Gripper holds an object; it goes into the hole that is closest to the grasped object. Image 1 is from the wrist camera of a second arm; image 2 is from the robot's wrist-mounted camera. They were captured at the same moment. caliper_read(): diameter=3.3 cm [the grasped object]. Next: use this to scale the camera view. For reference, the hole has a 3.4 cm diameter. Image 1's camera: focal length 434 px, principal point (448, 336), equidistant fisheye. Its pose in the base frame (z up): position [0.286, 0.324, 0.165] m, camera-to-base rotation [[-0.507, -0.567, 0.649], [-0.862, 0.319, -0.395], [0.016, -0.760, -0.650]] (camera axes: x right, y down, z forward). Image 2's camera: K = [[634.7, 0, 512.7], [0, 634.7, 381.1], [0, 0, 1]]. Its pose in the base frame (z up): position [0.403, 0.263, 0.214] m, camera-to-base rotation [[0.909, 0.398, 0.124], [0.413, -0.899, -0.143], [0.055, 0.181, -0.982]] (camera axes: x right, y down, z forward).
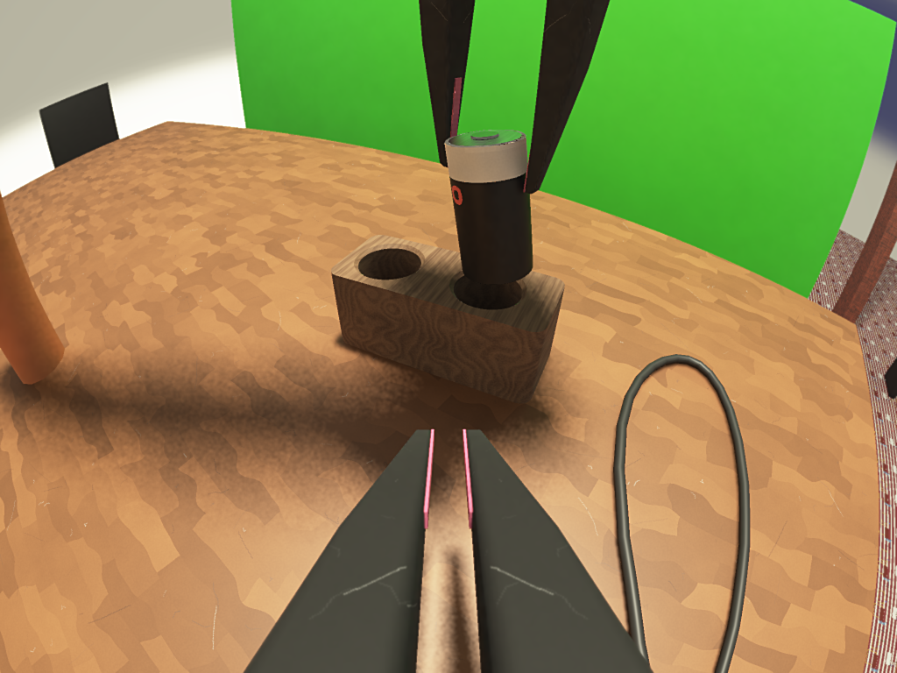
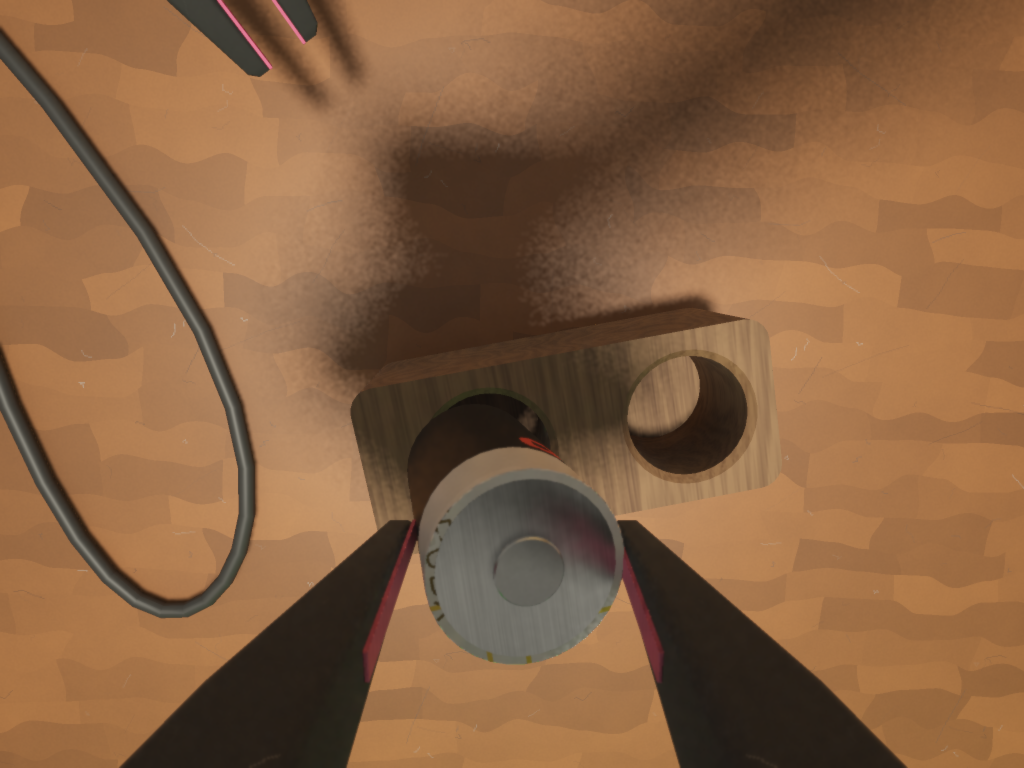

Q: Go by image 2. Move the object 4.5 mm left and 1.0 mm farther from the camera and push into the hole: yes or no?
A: No. That move goes the wrong way. Tilt the object's tail end 9° left and 3° farther from the camera, pivoting on its tip. Shift the object 4.5 mm right and 1.0 mm farther from the camera. Then slide it straight in.
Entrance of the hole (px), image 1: (488, 286)
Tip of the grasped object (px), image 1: (497, 266)
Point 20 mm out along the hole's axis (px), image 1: (491, 250)
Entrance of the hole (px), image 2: (489, 455)
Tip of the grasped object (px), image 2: (473, 467)
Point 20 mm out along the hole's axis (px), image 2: (491, 479)
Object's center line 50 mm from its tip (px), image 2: (513, 543)
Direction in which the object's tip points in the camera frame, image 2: [-0.20, -0.13, 0.97]
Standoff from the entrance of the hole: 13.3 mm
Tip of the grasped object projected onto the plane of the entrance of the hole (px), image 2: (473, 452)
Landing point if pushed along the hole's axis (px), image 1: (495, 290)
